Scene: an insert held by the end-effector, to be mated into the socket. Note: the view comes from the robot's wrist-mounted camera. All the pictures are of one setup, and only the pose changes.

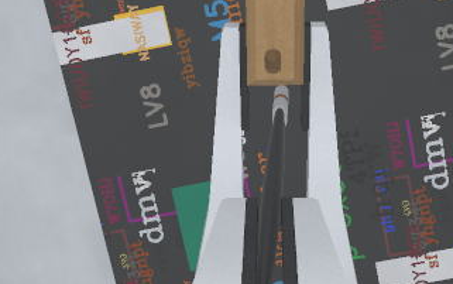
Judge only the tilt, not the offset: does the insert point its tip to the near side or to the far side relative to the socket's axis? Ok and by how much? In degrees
3° to the near side
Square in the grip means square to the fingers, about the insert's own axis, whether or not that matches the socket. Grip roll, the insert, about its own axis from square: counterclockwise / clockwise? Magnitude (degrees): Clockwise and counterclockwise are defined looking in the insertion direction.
0°
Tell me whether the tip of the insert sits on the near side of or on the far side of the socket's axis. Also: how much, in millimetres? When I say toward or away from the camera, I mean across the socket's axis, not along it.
5 mm to the far side
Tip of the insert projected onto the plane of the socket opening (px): (281, 79)
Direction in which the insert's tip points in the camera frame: [0.06, -0.43, 0.90]

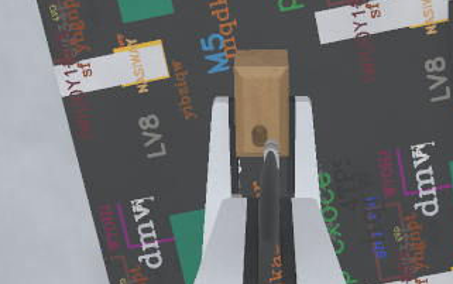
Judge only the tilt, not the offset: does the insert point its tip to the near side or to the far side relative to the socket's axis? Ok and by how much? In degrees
14° to the far side
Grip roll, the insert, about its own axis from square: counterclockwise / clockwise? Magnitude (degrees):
7° counterclockwise
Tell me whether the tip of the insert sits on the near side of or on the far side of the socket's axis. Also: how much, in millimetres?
4 mm to the near side
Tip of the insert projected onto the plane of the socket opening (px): (271, 121)
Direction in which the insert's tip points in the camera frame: [0.02, -0.14, 0.99]

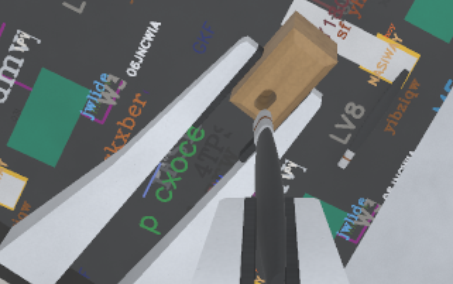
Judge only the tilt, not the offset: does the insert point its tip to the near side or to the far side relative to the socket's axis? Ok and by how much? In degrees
8° to the far side
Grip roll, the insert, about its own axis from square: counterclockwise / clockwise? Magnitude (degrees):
28° clockwise
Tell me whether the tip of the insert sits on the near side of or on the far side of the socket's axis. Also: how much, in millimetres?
0 mm
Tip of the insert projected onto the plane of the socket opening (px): (265, 100)
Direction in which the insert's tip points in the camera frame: [-0.03, -0.30, 0.95]

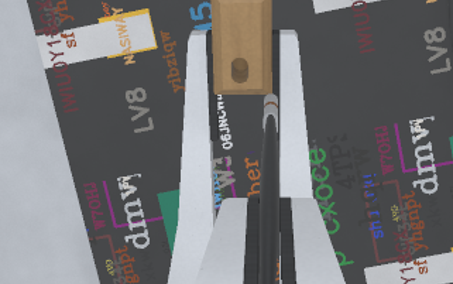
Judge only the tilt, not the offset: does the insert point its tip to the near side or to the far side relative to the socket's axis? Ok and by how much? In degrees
0°
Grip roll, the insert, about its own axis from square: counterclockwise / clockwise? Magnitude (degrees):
0°
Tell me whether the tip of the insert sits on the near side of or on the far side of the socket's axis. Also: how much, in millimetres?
6 mm to the far side
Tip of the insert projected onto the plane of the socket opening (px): (270, 97)
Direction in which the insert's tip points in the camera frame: [0.02, -0.39, 0.92]

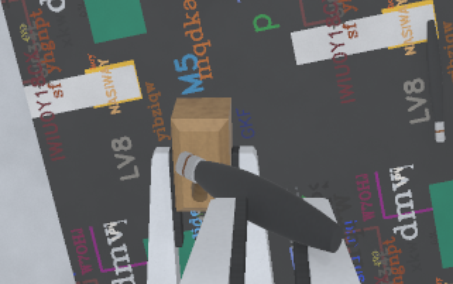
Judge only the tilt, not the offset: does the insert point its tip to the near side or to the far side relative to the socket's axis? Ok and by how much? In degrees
22° to the far side
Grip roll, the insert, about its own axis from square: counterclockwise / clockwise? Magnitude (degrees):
19° clockwise
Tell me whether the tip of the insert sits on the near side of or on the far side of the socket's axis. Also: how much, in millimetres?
11 mm to the near side
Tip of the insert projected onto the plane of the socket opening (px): (184, 150)
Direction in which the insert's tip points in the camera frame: [-0.41, -0.08, 0.91]

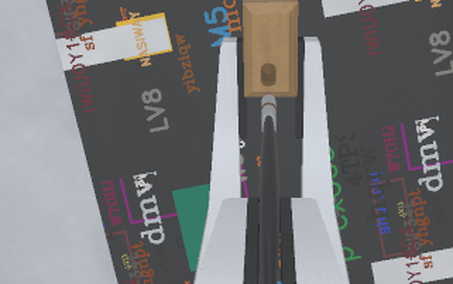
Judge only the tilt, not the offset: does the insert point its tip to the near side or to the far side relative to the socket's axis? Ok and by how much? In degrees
0°
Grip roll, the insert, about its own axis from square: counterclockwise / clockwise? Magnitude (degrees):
0°
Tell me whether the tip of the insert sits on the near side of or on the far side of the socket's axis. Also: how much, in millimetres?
0 mm
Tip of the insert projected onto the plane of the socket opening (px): (268, 75)
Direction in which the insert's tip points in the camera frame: [0.01, -0.38, 0.92]
